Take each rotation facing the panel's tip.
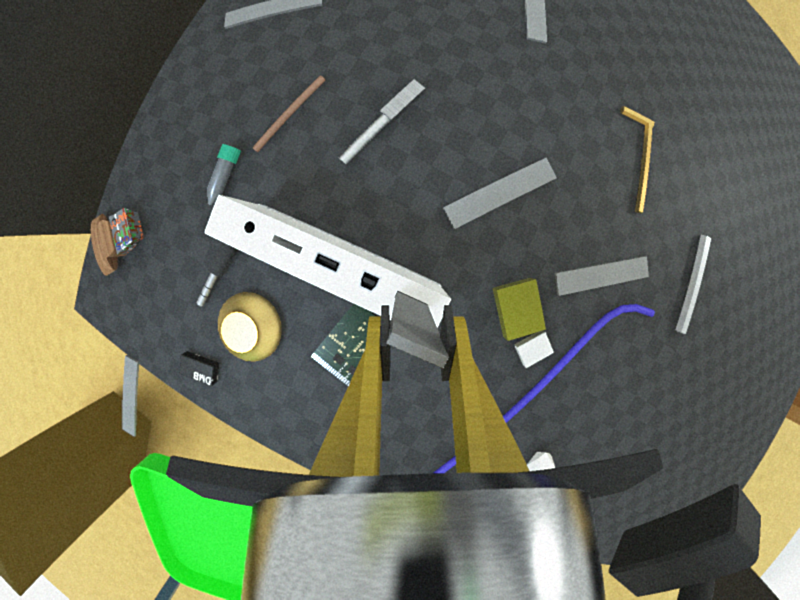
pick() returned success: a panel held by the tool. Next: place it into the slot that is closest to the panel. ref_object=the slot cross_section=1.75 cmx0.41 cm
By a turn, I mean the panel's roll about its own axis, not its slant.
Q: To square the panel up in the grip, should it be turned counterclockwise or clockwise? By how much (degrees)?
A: clockwise, 25°
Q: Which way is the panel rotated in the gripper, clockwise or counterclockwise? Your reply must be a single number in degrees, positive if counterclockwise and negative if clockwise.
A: 25
